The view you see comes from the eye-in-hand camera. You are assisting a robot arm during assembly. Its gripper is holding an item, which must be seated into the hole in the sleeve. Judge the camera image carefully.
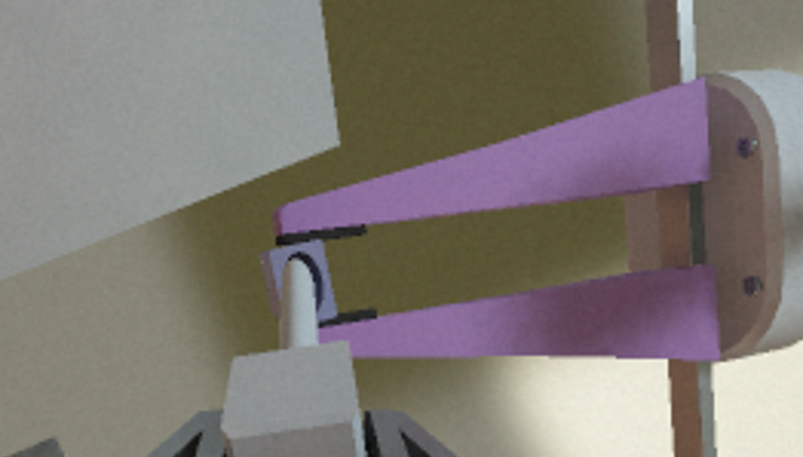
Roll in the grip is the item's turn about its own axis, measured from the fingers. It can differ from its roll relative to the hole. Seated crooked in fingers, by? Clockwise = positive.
-9°
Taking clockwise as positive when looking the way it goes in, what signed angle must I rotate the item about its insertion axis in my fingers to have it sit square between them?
9°
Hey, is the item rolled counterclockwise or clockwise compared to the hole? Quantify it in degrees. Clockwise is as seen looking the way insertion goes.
3° clockwise
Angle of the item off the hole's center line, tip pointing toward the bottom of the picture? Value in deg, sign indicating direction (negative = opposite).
-15
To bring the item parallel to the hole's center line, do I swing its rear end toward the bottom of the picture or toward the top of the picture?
up
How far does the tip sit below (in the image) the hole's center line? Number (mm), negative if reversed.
0.5
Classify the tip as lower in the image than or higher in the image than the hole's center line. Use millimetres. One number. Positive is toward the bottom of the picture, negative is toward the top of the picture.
0.5
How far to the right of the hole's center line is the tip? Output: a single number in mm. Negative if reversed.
-1.6
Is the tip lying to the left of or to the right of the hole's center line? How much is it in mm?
1.6 mm left
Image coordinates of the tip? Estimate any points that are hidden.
(297, 287)
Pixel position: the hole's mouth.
(303, 284)
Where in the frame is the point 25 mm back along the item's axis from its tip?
(298, 327)
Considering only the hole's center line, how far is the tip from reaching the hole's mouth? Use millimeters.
Can't tell exactly from nearly end-on: probably 1 to 20 mm. A look from the side would help.
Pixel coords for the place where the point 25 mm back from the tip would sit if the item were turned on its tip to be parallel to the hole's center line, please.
(311, 290)
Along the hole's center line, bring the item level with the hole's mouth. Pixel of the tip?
(295, 286)
